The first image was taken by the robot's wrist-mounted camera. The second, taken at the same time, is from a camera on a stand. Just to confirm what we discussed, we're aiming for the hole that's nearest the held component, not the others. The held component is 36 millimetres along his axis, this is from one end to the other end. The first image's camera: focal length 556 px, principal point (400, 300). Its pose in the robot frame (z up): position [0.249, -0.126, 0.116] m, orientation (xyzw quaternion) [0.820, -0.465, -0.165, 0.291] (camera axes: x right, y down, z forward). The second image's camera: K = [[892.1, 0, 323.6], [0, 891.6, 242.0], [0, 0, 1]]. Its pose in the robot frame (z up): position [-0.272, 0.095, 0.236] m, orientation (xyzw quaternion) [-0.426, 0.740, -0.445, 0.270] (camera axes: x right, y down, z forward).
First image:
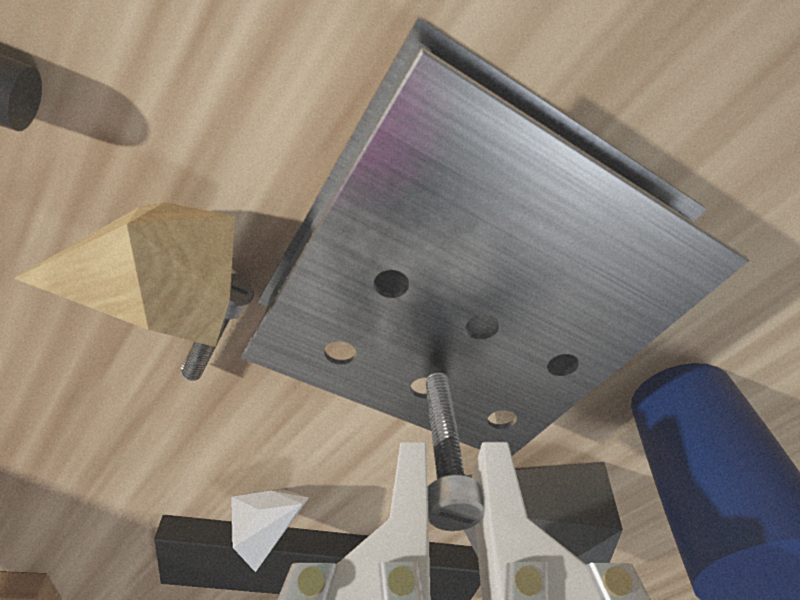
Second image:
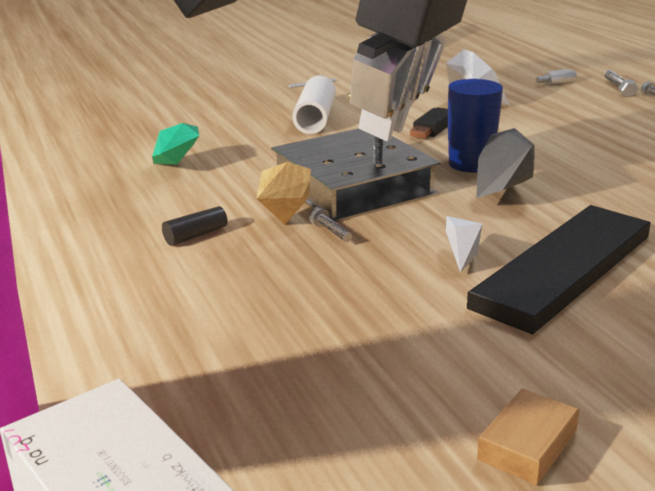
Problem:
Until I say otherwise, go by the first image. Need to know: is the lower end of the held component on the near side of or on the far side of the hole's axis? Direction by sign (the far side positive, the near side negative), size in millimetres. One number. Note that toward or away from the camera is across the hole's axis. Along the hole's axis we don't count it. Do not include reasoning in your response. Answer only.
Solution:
-2.9
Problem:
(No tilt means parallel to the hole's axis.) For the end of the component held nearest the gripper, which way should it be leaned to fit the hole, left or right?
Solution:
left
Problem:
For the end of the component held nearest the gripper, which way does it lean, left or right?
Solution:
right
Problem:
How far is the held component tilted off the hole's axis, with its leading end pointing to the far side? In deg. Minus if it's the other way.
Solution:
-0.3
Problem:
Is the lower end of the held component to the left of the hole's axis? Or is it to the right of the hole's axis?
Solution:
right
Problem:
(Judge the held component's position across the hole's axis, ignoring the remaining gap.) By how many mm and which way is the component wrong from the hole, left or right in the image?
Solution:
3.0 mm right
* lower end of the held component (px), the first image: (437, 380)
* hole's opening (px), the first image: (425, 388)
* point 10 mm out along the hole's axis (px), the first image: (427, 420)
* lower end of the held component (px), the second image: (377, 163)
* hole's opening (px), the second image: (380, 166)
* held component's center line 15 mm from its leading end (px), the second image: (378, 140)
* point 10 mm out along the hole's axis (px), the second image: (380, 151)
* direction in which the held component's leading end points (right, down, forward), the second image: [-0.01, 0.91, 0.42]
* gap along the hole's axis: 0.3 mm
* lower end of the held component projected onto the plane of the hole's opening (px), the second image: (377, 163)
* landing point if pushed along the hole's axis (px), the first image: (437, 379)
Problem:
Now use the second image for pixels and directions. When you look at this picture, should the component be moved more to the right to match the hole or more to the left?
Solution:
right
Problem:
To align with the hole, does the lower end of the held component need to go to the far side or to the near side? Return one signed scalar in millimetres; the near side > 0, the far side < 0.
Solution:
3.9
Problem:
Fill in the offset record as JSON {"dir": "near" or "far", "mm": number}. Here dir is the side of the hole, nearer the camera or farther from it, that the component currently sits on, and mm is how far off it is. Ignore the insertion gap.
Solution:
{"dir": "far", "mm": 3.9}
